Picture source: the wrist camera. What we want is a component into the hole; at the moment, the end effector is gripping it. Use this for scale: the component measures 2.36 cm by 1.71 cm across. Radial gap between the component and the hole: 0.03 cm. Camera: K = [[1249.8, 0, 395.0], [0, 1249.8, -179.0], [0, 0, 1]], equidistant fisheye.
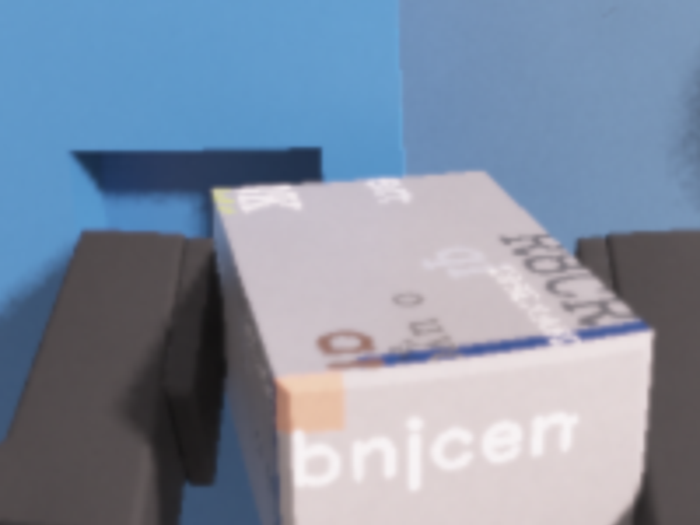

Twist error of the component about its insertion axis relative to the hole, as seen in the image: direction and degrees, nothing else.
clockwise 2.5°

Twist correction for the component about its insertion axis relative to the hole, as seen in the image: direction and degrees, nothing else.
counterclockwise 2.5°

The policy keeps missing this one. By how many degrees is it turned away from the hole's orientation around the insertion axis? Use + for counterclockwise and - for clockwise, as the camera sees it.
-2.5°

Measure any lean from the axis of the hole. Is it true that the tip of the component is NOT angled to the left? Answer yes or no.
no

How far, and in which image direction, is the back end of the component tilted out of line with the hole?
13.5° to the right

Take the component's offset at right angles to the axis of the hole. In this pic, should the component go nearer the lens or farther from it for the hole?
Farther

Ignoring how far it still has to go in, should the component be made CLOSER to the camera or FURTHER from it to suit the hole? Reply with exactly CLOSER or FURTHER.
FURTHER

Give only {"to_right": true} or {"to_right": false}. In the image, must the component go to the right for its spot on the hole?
{"to_right": false}

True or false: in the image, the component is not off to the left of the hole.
True

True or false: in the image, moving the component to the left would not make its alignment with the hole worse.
True
